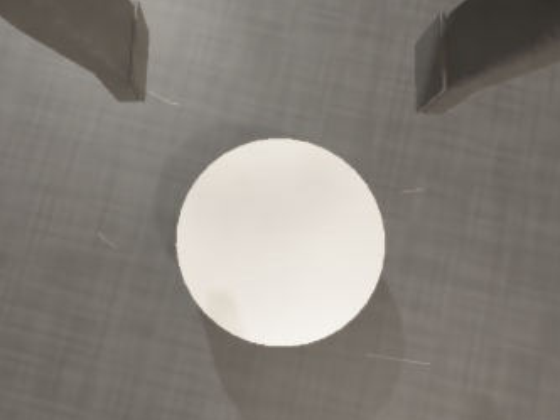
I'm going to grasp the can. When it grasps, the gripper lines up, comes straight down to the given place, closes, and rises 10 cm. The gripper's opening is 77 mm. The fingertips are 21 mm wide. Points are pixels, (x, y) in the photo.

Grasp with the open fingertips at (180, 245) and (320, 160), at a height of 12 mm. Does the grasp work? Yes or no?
No
